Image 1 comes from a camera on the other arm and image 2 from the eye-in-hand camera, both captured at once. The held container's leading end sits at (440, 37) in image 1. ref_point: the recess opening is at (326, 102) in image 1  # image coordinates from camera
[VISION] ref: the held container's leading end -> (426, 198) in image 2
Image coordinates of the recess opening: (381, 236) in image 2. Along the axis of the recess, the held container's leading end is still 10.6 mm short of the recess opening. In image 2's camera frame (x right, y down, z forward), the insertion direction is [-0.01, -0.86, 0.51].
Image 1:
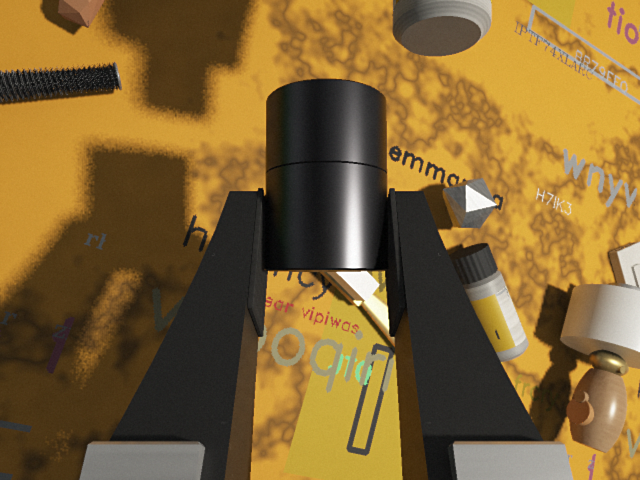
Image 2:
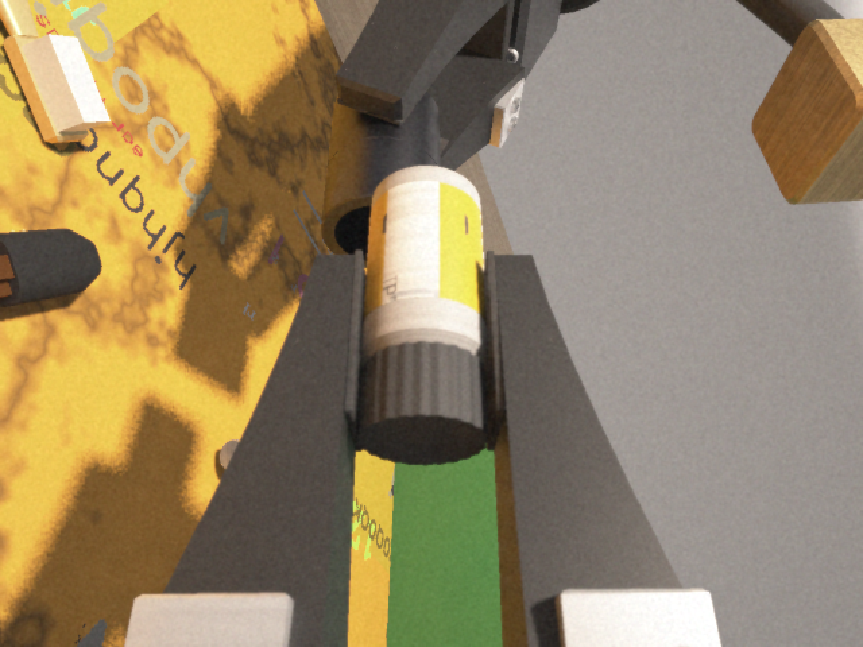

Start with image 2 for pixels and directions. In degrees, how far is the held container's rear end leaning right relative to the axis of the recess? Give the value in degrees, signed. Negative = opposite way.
-1
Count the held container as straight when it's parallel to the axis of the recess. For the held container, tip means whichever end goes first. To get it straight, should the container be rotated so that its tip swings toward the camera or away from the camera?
Toward the camera
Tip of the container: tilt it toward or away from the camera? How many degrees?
Toward, 2°
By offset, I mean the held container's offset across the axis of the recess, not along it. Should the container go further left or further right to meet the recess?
left
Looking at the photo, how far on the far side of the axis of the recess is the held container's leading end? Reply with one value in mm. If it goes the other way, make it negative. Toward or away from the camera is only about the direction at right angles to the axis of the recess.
-25.5
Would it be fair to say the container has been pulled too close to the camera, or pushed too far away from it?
pulled
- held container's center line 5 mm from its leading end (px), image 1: (440, 16)
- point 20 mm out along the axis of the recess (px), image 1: (326, 22)
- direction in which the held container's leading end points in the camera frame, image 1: [-0.04, 1.00, -0.09]
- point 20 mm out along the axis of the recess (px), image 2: (378, 307)
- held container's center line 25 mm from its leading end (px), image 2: (425, 303)
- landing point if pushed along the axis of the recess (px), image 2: (426, 159)
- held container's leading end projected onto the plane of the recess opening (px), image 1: (441, 84)
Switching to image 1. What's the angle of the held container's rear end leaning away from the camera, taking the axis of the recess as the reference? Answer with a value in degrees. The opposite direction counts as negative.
1
